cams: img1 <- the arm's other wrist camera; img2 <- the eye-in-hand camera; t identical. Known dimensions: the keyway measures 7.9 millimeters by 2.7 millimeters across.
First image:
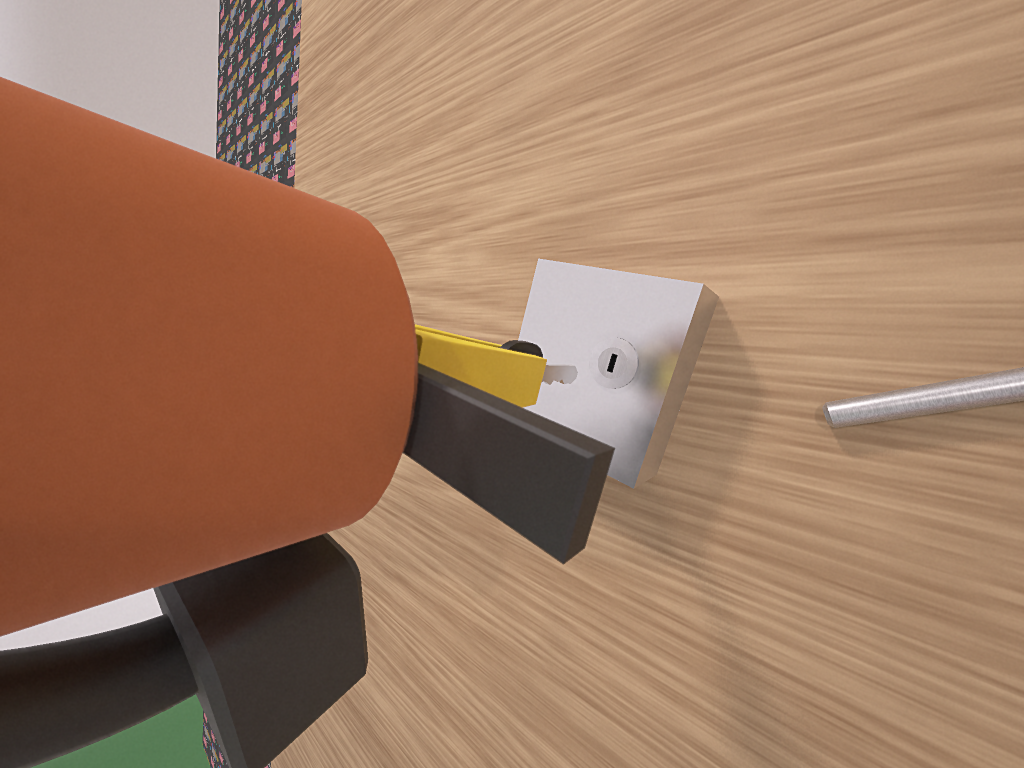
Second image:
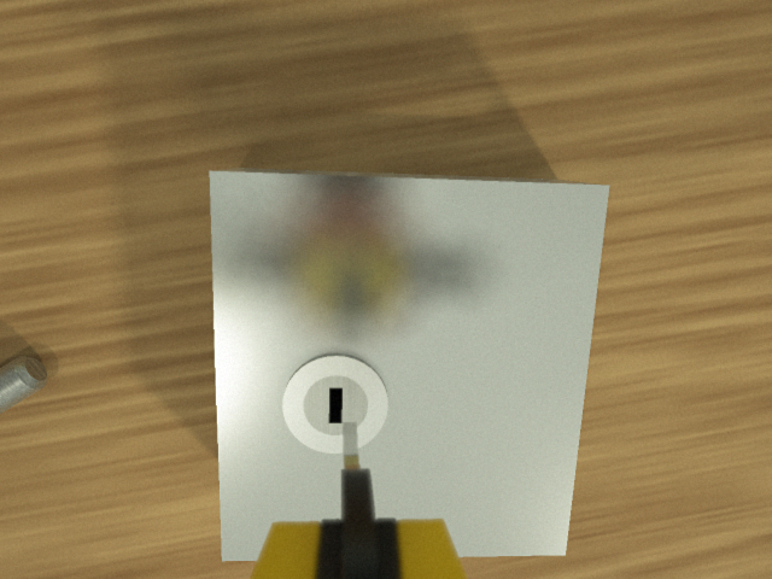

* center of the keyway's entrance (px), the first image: (612, 363)
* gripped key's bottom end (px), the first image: (574, 374)
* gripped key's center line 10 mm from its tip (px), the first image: (560, 374)
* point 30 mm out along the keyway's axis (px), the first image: (576, 360)
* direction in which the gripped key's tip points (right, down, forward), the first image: [0.65, -0.02, 0.76]
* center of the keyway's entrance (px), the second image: (335, 405)
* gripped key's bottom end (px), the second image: (349, 433)
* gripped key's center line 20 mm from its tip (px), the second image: (353, 504)
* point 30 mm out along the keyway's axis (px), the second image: (331, 489)
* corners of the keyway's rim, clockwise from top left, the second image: (329, 387), (342, 387), (341, 423), (328, 423)
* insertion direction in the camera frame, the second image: [-0.07, -0.22, 0.97]
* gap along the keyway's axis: 23.5 mm
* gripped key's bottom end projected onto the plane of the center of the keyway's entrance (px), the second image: (349, 378)
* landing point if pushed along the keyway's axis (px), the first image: (602, 374)

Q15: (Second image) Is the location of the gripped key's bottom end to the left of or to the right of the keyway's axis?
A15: right

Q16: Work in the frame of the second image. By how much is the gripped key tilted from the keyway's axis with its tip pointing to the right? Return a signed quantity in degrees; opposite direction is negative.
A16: -1

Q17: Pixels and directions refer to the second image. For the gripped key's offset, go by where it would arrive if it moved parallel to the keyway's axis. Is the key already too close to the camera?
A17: Yes
